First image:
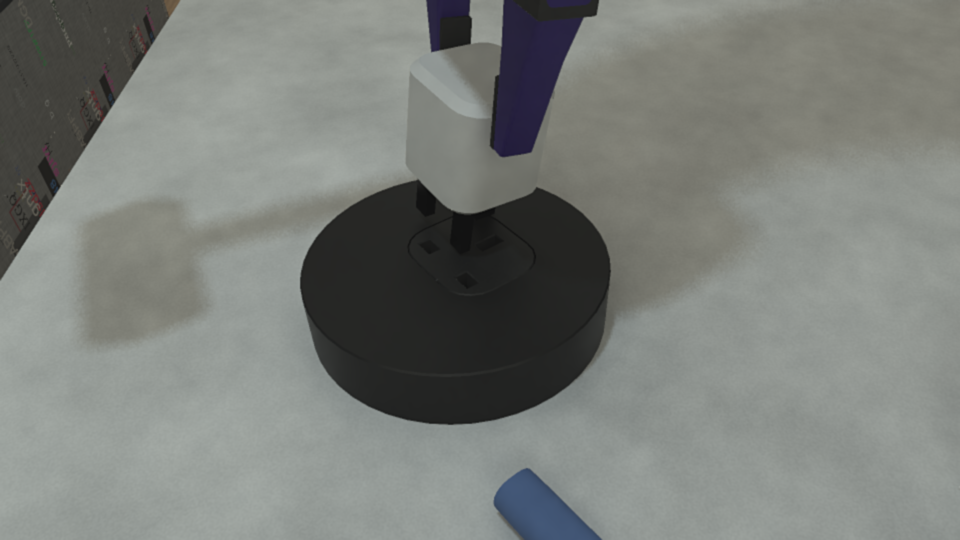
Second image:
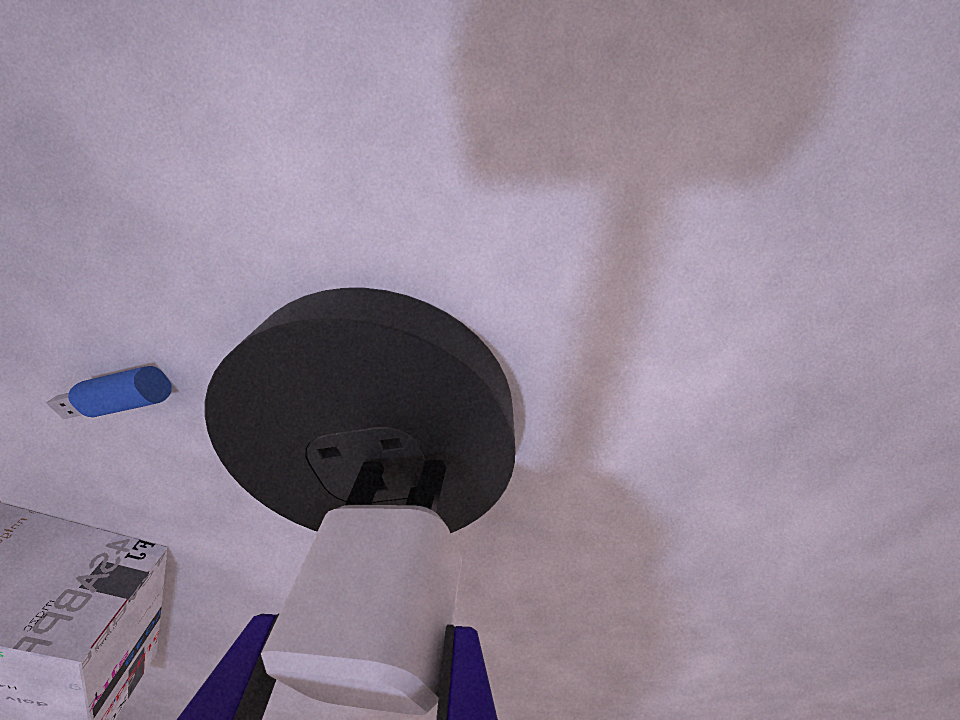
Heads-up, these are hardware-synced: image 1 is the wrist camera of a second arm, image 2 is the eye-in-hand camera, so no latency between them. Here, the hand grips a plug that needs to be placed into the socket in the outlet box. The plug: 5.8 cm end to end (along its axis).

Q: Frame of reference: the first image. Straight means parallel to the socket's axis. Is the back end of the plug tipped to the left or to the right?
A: right
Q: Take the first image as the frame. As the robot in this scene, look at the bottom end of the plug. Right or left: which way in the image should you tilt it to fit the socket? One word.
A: right
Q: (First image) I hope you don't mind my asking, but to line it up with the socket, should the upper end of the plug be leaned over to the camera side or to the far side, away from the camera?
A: Far side
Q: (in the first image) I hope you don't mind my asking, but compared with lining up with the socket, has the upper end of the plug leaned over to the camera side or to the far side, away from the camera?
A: Camera side
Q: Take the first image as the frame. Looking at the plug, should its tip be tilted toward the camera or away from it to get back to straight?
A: toward
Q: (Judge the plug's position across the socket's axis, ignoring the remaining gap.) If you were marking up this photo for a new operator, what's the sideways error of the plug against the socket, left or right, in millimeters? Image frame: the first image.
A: Left, 1.6 mm
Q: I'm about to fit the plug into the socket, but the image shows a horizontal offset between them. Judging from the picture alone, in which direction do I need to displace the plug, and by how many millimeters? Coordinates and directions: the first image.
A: Right, 1.6 mm.
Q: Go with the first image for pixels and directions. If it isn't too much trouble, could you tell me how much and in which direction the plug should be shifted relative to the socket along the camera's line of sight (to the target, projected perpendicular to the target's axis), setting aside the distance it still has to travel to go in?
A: 15.3 mm toward the camera
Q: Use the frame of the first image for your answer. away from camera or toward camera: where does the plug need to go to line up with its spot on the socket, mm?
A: toward camera, 15.3 mm
